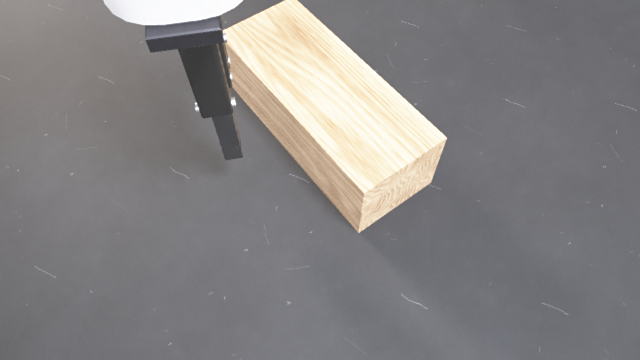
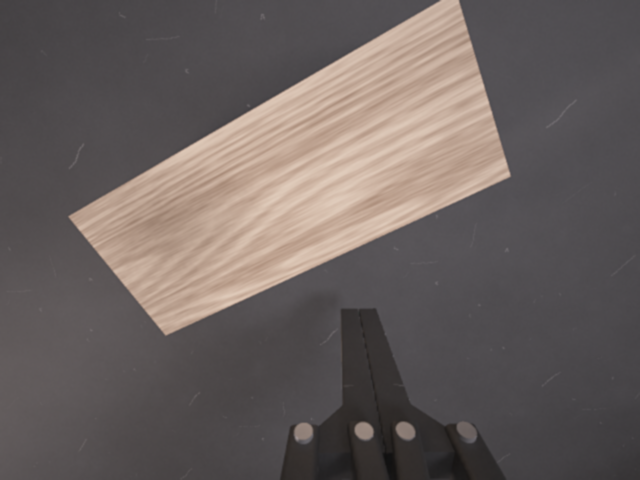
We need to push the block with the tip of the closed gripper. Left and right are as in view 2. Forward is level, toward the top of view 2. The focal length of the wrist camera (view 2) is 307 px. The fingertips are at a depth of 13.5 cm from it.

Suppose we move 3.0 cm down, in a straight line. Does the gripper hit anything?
No
